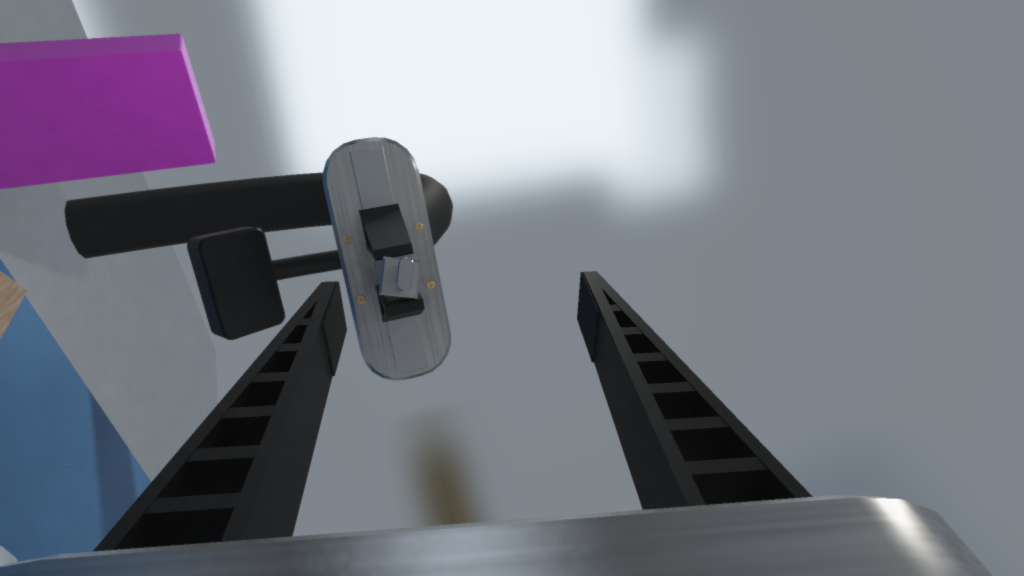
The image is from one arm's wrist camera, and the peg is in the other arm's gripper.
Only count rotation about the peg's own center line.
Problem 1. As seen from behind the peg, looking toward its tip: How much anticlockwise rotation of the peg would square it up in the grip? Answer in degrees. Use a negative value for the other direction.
-18
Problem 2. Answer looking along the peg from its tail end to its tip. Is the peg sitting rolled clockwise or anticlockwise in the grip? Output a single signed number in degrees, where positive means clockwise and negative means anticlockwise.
-18
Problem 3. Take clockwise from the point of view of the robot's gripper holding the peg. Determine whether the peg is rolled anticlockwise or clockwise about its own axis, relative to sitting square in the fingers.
Anticlockwise
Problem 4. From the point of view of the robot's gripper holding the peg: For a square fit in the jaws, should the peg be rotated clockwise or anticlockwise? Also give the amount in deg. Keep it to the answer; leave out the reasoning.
Clockwise, 18°
